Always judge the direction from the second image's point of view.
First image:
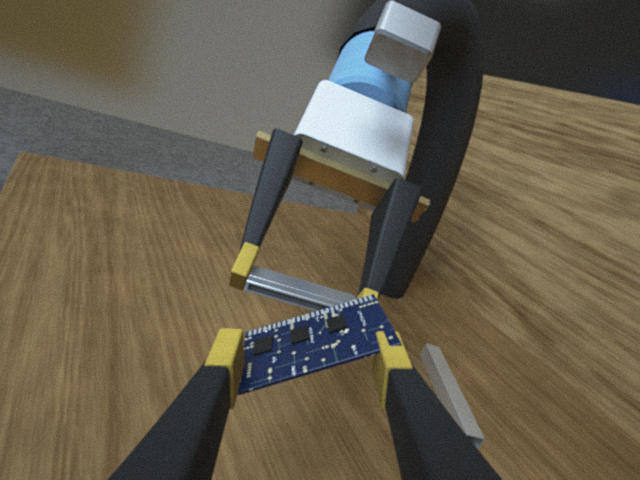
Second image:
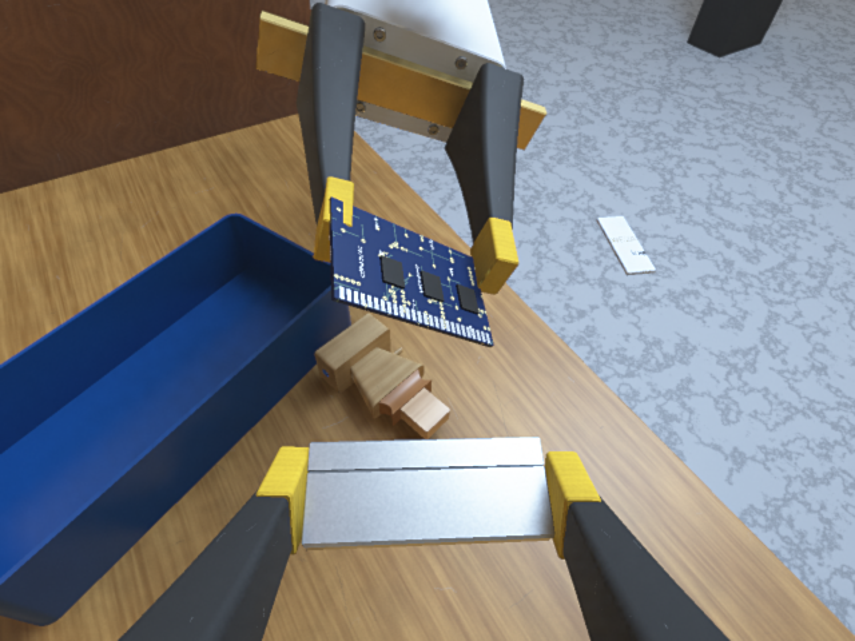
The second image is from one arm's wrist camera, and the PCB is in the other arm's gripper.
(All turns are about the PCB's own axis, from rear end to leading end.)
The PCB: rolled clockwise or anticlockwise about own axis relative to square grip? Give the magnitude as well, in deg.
17 degrees clockwise
